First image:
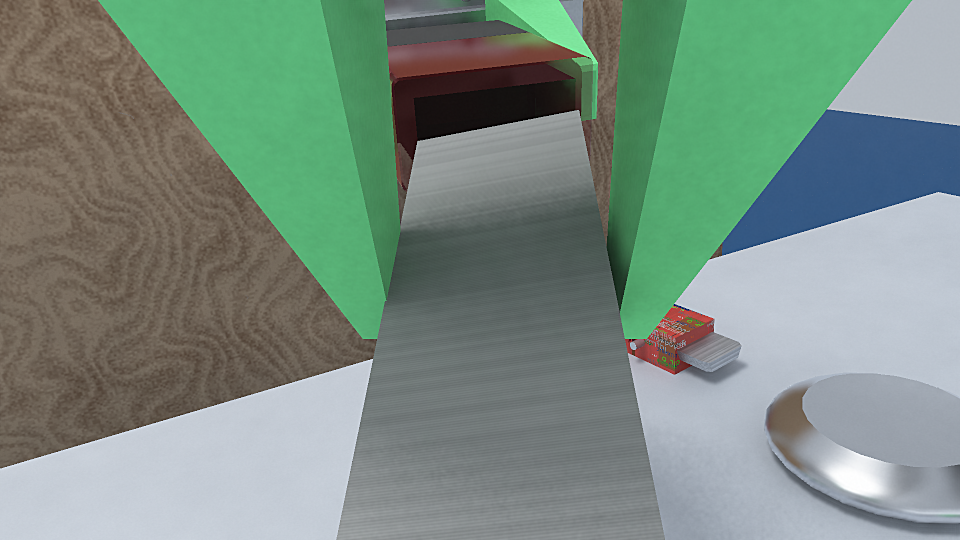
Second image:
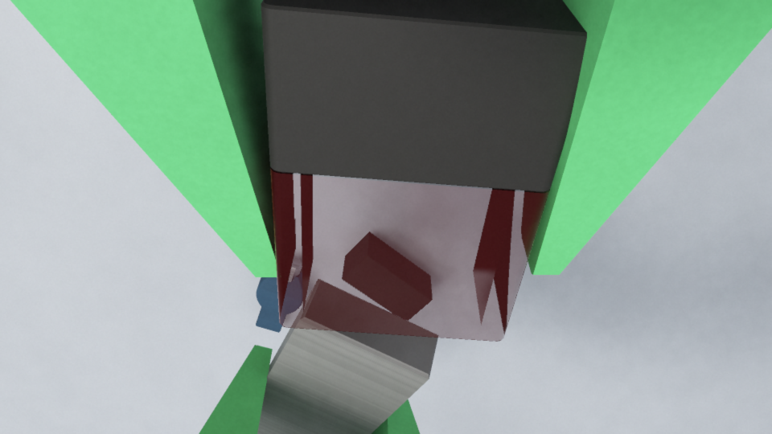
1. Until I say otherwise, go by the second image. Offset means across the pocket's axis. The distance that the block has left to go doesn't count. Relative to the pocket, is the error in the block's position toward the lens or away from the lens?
Away from the lens
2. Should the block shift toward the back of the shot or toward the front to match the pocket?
Toward the front
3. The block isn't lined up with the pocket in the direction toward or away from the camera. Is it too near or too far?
Too far
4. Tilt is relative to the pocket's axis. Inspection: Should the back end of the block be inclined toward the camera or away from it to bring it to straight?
The back end should be inclined 9° toward the camera.
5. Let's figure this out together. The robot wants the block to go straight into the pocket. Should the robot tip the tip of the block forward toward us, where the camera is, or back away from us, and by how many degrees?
Back away from us, 9 degrees.
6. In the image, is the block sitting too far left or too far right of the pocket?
Left
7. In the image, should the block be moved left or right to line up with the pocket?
Right
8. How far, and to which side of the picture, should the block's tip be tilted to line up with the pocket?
19° to the left
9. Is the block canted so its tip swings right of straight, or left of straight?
Right
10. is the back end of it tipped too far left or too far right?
left
